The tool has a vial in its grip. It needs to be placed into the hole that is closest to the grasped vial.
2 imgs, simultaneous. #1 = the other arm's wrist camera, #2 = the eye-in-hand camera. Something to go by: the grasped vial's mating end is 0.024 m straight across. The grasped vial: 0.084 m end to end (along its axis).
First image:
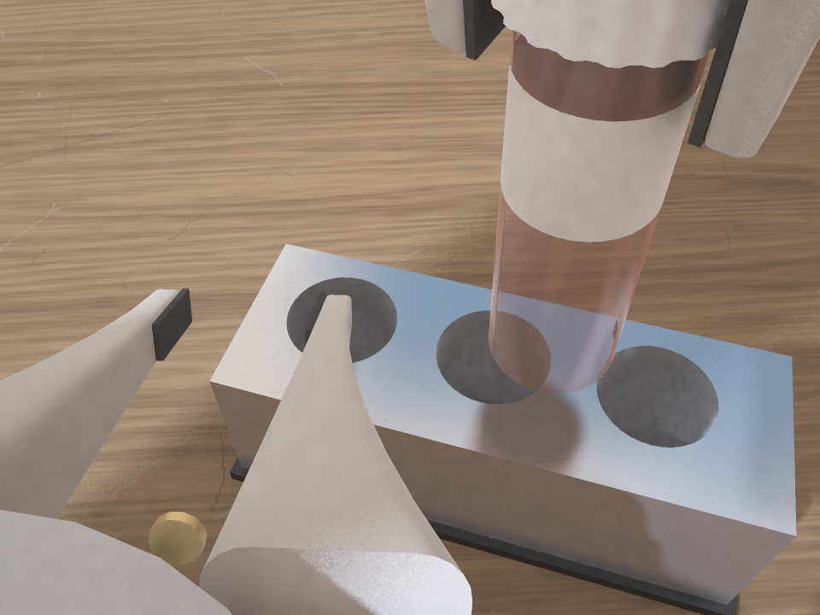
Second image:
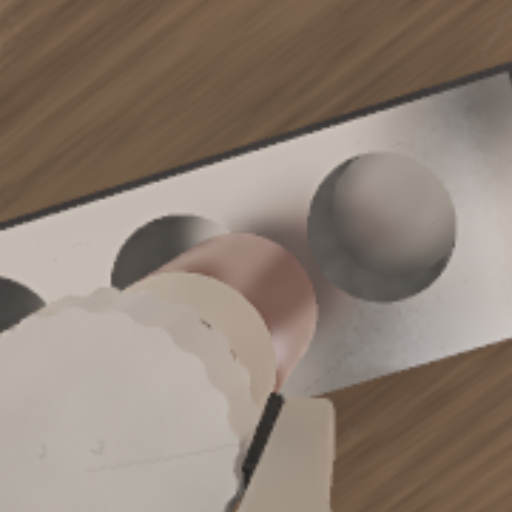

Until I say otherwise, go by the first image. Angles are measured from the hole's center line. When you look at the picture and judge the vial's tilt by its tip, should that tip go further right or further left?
The tip should go further left.
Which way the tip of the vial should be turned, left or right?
It should be turned to the left.
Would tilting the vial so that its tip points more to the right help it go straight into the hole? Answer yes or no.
no
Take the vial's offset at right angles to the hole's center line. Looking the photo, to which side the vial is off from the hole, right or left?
Right
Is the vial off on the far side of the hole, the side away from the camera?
No
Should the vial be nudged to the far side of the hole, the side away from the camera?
Yes
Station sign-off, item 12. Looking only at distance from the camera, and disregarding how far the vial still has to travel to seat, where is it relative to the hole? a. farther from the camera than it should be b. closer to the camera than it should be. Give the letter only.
b
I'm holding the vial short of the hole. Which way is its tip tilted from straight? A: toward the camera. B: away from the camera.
B
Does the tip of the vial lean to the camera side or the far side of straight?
It leans to the far side, by 2°.
